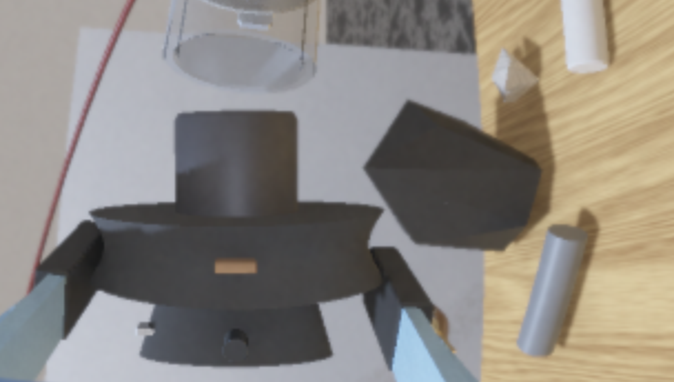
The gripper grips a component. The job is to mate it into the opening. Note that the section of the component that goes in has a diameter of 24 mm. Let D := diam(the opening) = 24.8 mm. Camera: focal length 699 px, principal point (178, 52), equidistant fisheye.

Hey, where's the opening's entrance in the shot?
(238, 64)
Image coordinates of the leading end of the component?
(236, 113)
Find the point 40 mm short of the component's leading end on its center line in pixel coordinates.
(236, 316)
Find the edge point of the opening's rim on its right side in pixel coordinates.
(301, 72)
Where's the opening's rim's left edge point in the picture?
(175, 56)
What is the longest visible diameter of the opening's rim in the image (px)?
127 px
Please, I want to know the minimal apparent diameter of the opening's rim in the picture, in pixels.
51 px
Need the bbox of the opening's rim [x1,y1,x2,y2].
[175, 36, 302, 89]
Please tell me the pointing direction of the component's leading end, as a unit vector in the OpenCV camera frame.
[0.00, -0.99, 0.14]
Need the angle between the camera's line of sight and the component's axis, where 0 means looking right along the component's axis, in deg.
87.0 degrees
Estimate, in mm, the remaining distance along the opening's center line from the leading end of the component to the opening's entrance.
9 mm
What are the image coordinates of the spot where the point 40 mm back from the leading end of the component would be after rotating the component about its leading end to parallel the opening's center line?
(207, 320)
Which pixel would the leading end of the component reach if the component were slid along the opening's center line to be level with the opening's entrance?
(241, 71)
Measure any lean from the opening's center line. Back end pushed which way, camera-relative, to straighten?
Toward the camera.
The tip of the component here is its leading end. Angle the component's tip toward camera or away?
away
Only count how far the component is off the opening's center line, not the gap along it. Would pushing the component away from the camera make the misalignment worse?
Yes
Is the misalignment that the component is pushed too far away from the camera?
Yes
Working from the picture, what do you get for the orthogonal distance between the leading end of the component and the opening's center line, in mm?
3 mm
